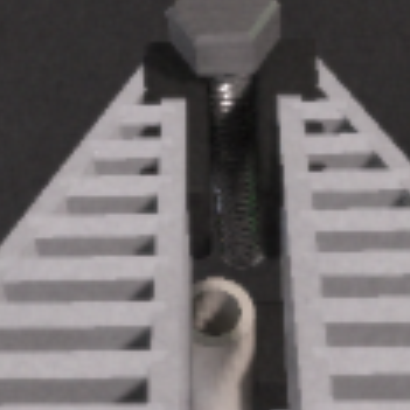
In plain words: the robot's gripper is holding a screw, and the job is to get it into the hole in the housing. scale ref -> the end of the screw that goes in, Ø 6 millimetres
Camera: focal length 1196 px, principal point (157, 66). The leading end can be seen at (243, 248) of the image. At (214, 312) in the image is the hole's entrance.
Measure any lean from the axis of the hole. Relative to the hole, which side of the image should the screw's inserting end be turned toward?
Left

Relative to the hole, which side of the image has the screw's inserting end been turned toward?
Right

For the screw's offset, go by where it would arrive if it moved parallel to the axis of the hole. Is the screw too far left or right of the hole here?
right

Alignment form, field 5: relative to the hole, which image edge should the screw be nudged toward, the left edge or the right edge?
Left edge

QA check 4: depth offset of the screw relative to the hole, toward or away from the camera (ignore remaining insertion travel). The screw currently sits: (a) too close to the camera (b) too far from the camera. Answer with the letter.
b

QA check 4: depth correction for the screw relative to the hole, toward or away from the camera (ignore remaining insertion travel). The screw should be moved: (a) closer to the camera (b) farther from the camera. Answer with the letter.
a

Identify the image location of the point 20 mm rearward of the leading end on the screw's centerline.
(234, 145)

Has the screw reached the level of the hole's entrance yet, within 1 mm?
no

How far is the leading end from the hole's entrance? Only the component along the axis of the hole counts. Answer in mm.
10.3 mm

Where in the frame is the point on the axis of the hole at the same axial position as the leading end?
(211, 267)

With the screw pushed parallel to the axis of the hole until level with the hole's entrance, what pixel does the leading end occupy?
(244, 293)
